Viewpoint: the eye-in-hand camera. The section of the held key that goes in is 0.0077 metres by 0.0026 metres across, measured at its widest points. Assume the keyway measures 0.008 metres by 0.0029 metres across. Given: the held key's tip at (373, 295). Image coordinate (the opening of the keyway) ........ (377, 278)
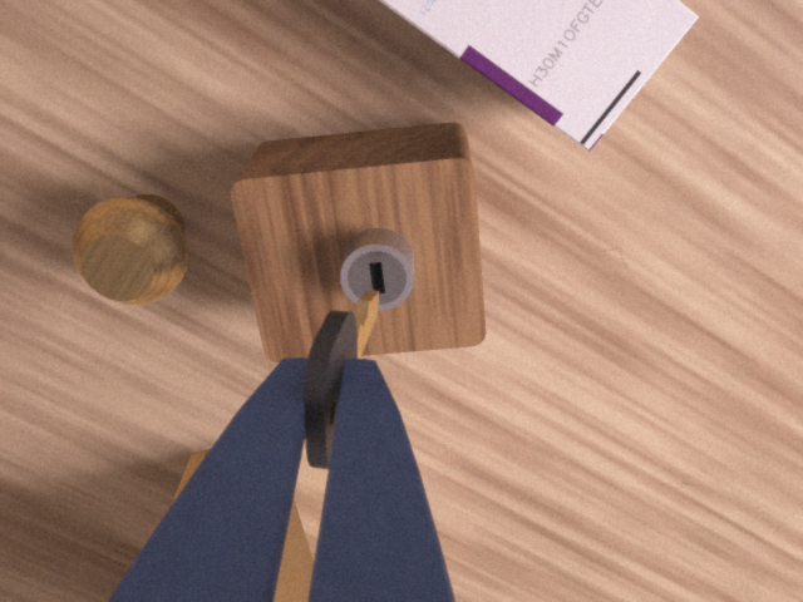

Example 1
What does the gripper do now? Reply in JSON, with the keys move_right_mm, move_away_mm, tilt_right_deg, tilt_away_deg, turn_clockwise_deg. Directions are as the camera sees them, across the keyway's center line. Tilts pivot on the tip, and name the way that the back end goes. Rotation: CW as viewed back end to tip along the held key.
{"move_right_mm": 0.5, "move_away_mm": 2.0, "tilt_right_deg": 8, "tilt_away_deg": -2, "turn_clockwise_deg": -7}
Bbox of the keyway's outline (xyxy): [368, 261, 385, 294]
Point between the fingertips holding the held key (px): (330, 371)
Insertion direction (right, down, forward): [0.02, -0.45, 0.89]
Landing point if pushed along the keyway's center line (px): (375, 270)
